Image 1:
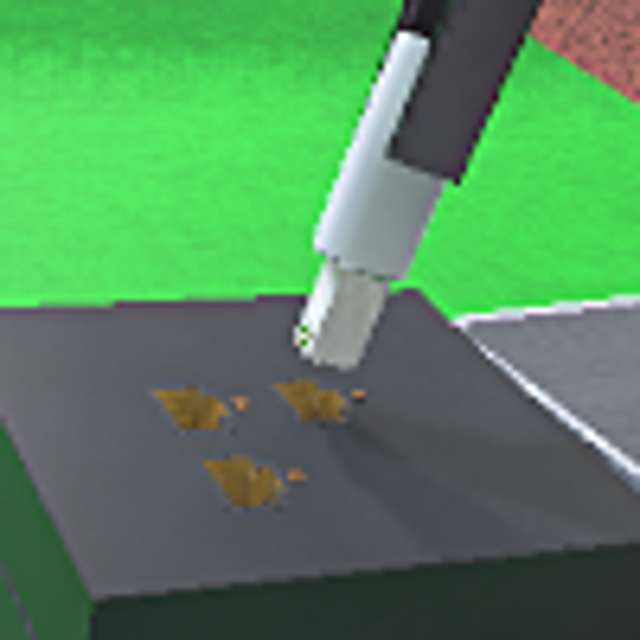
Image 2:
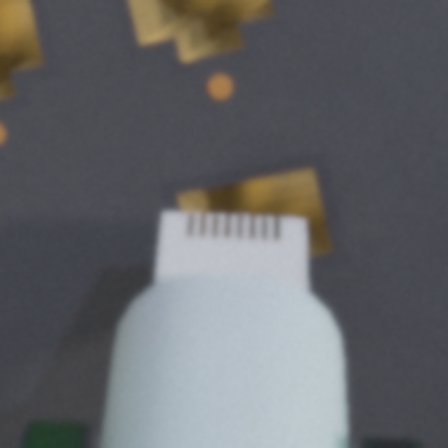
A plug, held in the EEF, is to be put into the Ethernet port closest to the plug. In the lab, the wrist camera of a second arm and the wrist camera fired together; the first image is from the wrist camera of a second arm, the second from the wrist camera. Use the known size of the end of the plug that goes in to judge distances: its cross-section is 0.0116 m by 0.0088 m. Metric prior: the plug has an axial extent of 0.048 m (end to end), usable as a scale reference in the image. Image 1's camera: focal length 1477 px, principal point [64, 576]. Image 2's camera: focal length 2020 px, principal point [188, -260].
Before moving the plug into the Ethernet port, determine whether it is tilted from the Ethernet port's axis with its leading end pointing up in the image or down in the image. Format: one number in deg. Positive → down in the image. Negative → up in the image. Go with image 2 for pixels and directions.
-14
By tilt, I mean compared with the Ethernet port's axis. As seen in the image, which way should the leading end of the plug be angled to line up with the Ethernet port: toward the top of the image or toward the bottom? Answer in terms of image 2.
bottom
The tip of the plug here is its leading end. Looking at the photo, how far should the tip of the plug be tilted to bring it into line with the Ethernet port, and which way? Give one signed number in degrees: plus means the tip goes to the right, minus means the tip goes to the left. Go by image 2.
11°
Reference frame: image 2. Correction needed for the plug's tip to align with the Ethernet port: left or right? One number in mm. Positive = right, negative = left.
0
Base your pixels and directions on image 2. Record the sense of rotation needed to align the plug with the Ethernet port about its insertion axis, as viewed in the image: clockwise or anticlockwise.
anticlockwise
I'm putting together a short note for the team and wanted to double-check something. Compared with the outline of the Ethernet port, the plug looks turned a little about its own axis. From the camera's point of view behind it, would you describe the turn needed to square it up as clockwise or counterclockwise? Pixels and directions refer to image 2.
Counterclockwise
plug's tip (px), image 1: [319, 355]
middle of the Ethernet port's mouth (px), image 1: [309, 400]
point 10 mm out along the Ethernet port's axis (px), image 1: [321, 344]
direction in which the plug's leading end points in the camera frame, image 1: [-0.32, 0.87, 0.37]
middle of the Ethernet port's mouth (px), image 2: [254, 223]
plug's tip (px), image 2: [232, 249]
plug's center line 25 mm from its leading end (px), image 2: [225, 435]
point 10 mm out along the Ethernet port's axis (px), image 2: [228, 256]
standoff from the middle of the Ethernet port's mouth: 8 mm
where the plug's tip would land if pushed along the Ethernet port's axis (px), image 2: [254, 222]
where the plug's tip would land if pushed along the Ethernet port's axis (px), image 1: [309, 400]
